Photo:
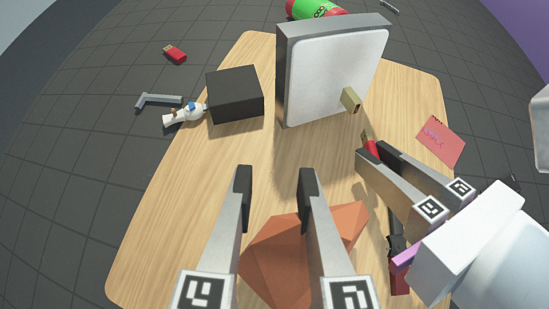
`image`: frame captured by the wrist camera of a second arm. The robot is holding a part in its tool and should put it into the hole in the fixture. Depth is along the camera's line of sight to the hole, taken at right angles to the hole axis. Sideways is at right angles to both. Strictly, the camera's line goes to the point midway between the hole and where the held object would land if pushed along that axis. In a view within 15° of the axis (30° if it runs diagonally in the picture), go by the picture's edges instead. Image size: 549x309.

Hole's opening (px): [356, 108]
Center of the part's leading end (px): [364, 131]
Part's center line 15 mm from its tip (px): [368, 147]
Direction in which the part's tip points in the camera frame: [-0.09, -0.89, 0.44]
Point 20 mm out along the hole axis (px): [369, 126]
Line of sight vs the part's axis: 62.9°
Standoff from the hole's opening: 17 mm
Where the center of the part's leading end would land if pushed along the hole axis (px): [353, 116]
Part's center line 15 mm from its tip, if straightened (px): [373, 145]
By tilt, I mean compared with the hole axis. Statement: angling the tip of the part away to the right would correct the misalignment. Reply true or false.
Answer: false
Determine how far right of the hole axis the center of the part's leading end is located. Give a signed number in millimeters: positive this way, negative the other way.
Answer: -6
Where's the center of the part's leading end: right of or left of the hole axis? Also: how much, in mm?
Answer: Left, 6 mm
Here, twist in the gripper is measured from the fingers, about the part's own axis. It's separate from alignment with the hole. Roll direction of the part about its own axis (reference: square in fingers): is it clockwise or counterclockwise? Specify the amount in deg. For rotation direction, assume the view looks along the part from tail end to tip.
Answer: Can't tell exactly from this view: somewhere between 25.0° clockwise and 8.0° counterclockwise. I'd look again from closer, or from another side.
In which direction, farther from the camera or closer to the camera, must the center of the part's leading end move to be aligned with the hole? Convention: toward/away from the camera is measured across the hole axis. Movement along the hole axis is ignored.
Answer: Closer
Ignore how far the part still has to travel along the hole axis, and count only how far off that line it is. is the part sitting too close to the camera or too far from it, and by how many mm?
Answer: too far from the camera, 8 mm
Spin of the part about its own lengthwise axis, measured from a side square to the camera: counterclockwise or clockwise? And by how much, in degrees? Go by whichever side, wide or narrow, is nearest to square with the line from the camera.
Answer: Can't tell exactly from this view: probably between 57.0° clockwise and 23.0° clockwise. I'd look again from closer, or from another side.
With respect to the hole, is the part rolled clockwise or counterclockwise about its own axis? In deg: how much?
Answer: Unclear from this view: somewhere between 26.0° clockwise and 7.0° counterclockwise. I'd look again from closer, or from another side.
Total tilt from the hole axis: 16.9°
